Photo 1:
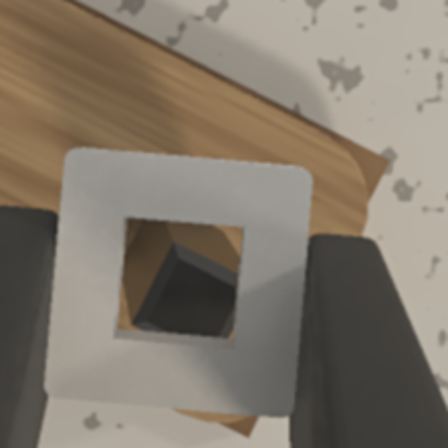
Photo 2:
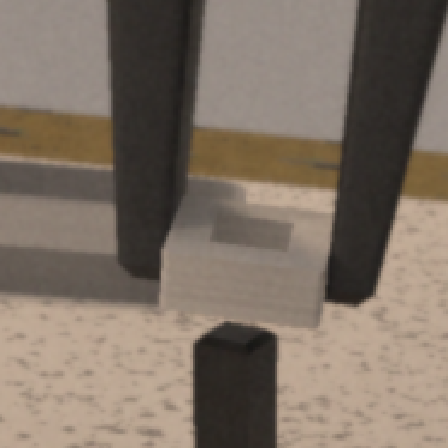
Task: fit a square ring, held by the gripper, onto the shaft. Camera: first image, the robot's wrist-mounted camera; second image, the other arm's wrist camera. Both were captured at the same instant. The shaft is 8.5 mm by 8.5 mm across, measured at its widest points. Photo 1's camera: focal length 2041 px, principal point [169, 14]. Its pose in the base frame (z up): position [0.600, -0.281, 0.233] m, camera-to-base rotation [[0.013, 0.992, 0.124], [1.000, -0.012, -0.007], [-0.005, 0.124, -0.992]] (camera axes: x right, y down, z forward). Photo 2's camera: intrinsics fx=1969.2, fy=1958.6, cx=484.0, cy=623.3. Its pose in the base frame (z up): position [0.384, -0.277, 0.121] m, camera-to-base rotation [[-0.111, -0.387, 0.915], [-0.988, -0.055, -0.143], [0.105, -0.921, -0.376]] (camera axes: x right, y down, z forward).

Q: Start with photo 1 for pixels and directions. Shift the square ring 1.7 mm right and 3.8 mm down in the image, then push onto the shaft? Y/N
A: No. Tilt the square ring's tail end 4° right and 4° down in the image, pivoting on its leading end. Twist it 22° clockwise, as seen from its tail end. Then make that move, and slide it straight on.
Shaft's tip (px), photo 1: [194, 306]
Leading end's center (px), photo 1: [180, 275]
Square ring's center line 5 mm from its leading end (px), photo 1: [179, 280]
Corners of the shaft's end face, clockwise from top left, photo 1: [179, 258], [242, 290], [210, 353], [146, 321]
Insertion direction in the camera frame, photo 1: [-0.05, -0.02, 1.00]
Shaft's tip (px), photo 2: [235, 331]
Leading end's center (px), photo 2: [247, 289]
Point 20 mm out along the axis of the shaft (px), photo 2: [235, 188]
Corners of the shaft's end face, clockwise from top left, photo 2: [202, 334], [225, 320], [267, 329], [245, 343]
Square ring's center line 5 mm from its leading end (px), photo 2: [250, 254]
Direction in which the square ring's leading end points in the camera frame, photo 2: [-0.14, 0.84, 0.53]
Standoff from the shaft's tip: 7.4 mm
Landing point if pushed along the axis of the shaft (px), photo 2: [247, 342]
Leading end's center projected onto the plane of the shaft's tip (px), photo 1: [175, 263]
